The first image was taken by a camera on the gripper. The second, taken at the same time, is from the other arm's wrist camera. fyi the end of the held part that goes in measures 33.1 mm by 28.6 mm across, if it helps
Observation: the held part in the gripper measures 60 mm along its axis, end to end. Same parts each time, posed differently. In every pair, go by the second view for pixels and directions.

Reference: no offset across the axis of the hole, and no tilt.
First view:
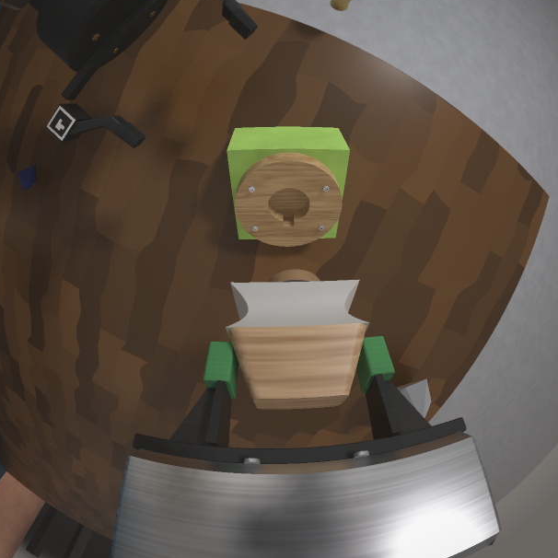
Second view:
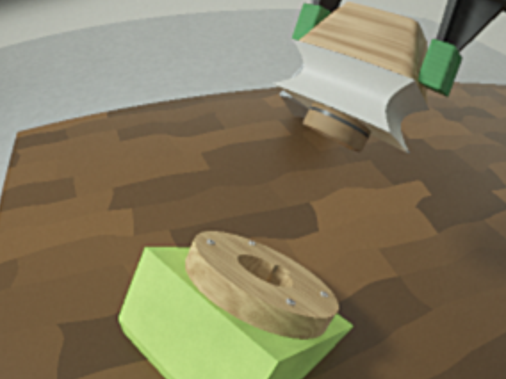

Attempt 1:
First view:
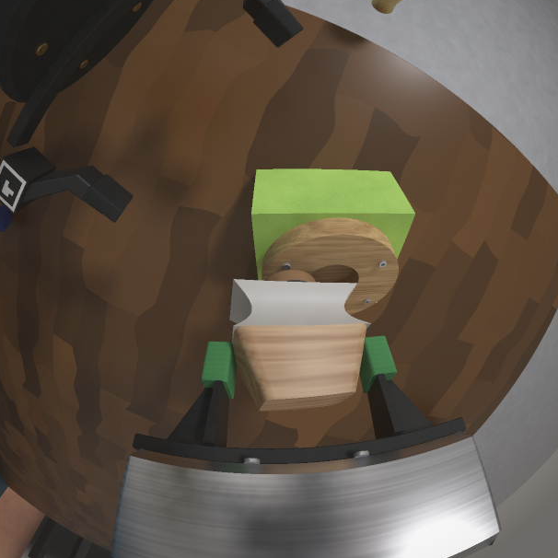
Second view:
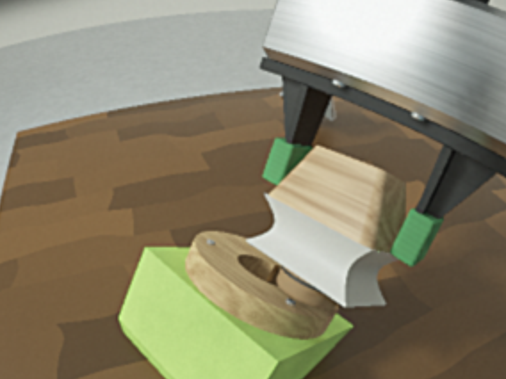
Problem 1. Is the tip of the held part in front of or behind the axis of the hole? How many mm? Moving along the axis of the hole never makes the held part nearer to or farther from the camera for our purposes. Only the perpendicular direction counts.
11 mm in front
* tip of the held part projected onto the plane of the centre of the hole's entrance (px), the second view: (302, 299)

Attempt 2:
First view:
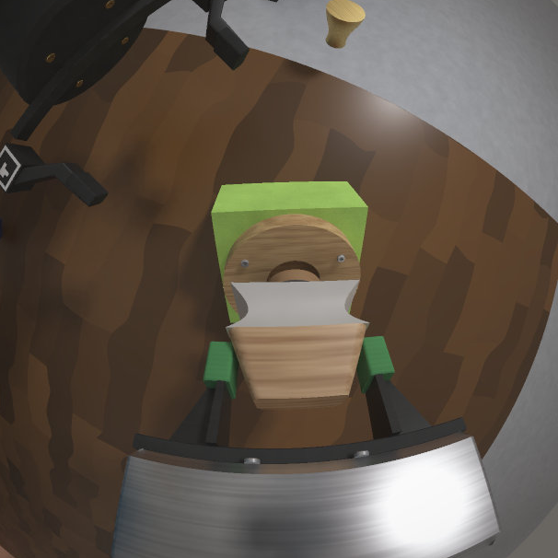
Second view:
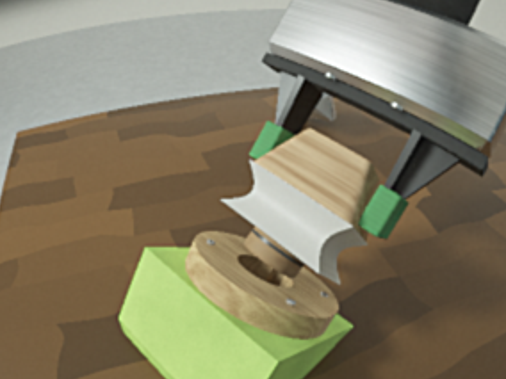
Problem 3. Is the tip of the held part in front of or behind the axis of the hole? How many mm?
2 mm in front
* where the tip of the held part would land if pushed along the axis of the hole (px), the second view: (263, 271)
